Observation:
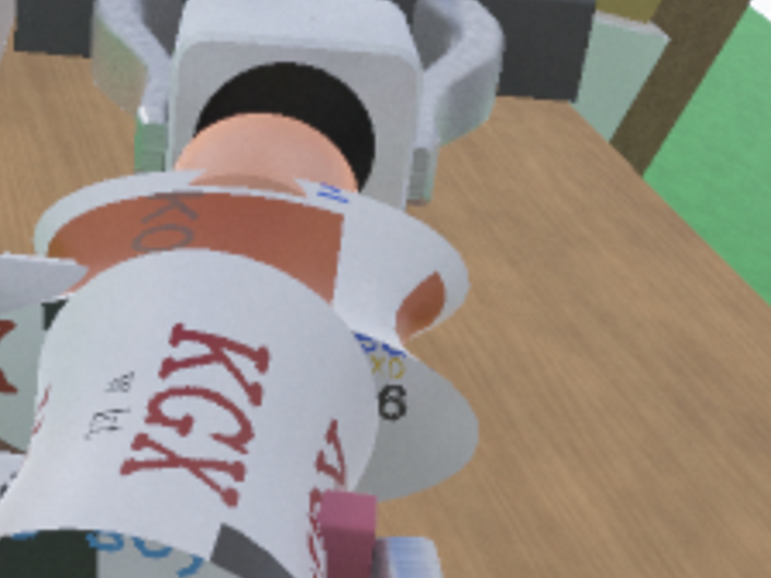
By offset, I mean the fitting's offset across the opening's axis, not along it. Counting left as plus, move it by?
-2.5 mm
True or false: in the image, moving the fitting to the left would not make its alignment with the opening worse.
False
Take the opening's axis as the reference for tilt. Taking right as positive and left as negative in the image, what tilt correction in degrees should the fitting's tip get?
-6°
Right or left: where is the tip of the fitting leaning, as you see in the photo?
right
